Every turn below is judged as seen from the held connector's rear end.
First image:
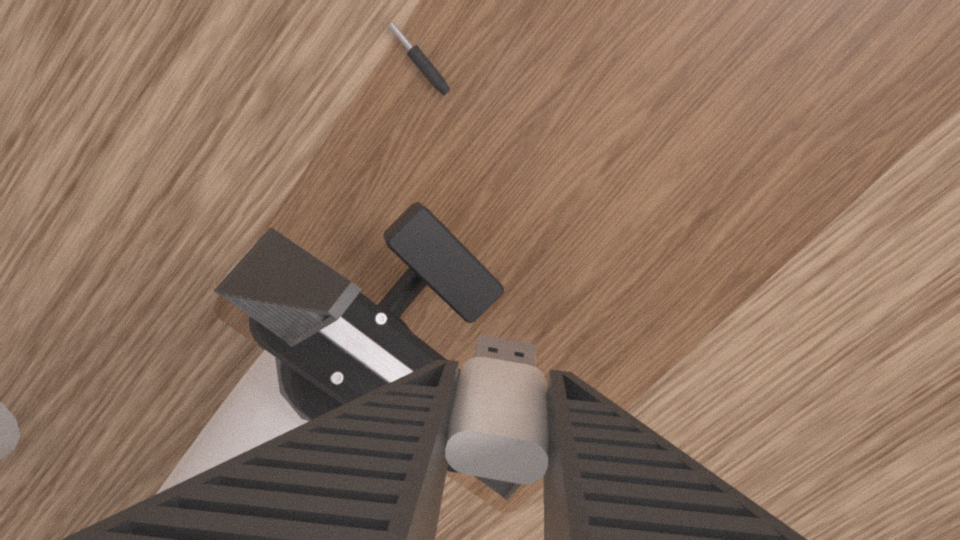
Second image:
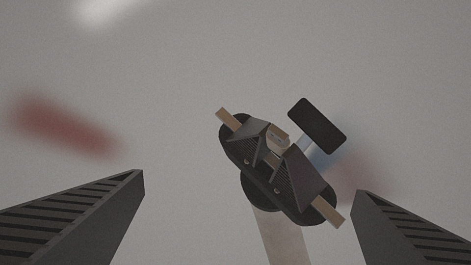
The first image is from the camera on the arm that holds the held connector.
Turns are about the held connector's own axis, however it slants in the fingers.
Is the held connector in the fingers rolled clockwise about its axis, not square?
Yes
